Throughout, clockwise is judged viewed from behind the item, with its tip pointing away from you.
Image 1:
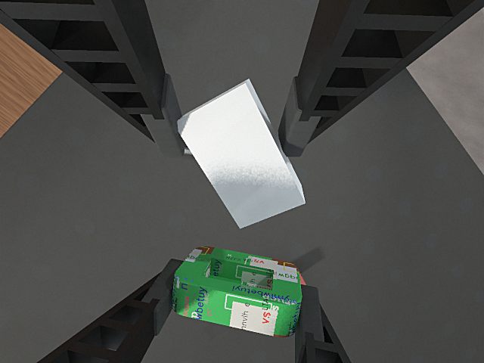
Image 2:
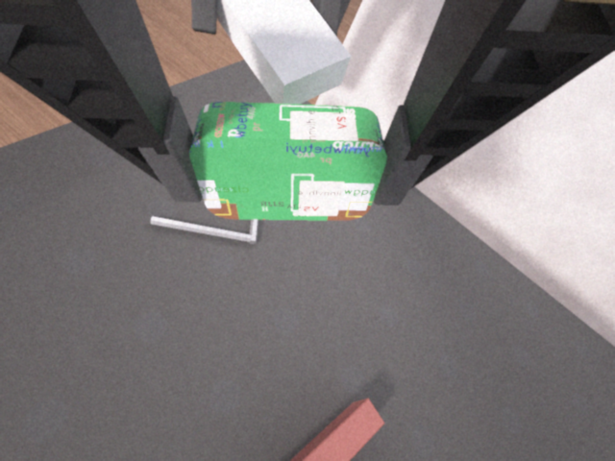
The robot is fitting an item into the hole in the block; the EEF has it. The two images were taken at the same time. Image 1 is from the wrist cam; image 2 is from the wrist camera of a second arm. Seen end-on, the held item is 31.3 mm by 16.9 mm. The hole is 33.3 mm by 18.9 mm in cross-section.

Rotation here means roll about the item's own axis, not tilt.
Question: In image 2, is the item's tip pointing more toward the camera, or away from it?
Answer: Toward
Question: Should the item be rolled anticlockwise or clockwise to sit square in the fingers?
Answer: Anticlockwise
